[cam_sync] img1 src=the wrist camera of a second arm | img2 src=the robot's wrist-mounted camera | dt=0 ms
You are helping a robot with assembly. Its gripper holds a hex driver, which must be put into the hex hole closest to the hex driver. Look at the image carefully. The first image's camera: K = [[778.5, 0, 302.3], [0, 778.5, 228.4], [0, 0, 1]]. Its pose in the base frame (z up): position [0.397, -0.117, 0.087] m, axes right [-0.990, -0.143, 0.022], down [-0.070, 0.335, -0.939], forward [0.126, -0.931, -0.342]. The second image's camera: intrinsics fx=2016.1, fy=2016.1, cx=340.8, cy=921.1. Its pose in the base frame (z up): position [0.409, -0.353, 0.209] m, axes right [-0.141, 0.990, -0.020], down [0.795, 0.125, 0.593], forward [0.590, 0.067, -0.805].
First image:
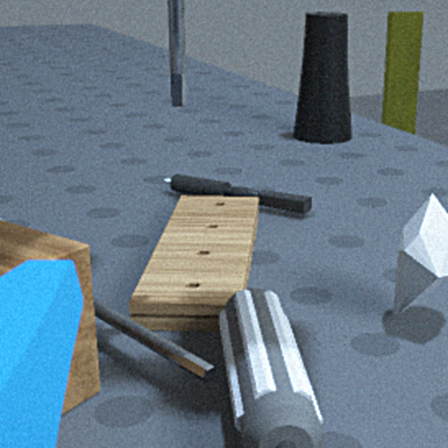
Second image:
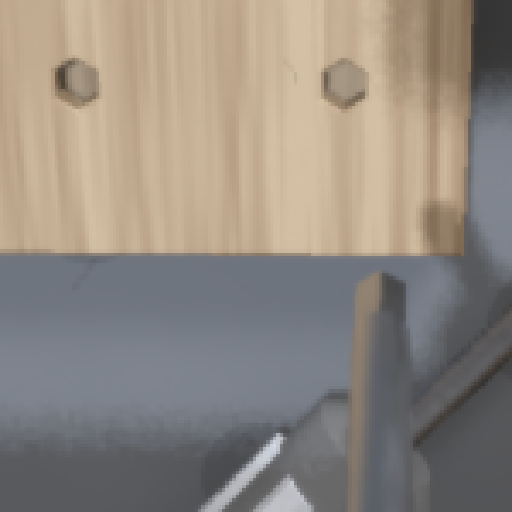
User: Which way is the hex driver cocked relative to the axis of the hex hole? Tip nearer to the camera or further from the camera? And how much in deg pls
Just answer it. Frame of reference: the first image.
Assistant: 0.0°
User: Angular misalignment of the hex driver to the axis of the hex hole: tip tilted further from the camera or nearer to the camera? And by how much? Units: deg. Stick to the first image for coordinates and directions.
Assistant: 0.0°
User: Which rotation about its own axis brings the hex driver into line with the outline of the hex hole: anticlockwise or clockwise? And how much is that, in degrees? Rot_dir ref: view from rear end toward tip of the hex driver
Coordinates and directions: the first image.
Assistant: clockwise, 3.1°
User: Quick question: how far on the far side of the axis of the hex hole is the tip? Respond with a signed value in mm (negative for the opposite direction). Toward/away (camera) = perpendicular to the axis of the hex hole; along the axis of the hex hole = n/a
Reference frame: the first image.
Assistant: -4.1
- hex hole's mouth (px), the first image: [192, 284]
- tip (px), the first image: [179, 106]
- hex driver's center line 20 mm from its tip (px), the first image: [177, 38]
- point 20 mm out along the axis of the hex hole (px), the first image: [190, 228]
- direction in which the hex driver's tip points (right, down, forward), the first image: [-0.02, 0.94, 0.34]
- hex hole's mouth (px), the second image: [343, 86]
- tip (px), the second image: [381, 296]
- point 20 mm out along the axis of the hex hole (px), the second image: [339, 138]
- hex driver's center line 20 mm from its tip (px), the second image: [380, 386]
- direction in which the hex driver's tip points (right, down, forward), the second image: [0.02, -0.59, 0.80]
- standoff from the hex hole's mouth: 61.3 mm
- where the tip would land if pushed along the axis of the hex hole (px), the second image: [383, 103]
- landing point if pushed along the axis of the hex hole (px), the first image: [185, 290]
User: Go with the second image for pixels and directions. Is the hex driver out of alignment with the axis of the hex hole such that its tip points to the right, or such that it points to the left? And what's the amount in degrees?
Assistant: 0.0°
